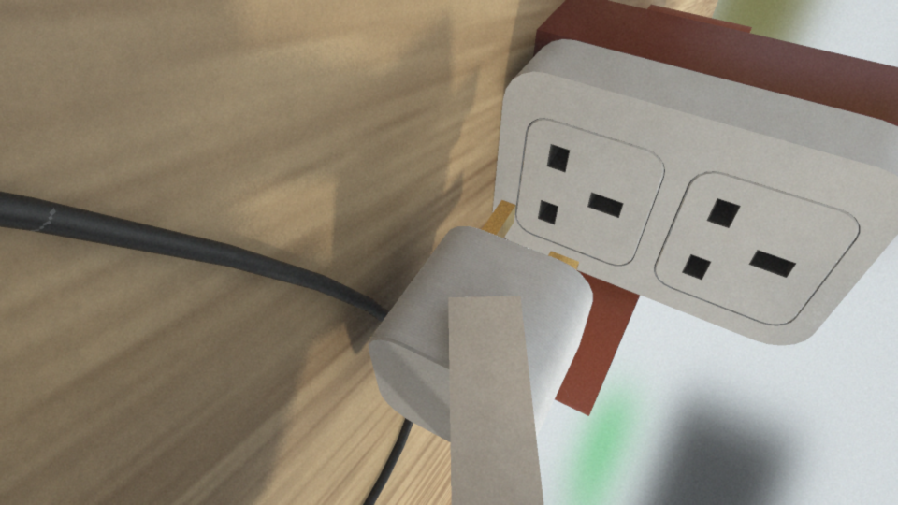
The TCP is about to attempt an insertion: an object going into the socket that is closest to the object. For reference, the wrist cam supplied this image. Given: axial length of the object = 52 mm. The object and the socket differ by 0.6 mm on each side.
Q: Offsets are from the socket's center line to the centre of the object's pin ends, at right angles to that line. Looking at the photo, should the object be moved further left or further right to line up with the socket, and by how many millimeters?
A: Further right, 2.6 mm
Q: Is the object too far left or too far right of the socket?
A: left
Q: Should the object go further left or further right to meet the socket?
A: right
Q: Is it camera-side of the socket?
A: Yes.
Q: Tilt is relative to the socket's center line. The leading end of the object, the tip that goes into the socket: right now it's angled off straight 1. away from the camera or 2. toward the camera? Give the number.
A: 2
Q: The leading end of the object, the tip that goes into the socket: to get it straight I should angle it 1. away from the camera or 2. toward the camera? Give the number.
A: 1
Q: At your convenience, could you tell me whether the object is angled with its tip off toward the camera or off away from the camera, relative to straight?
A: Toward
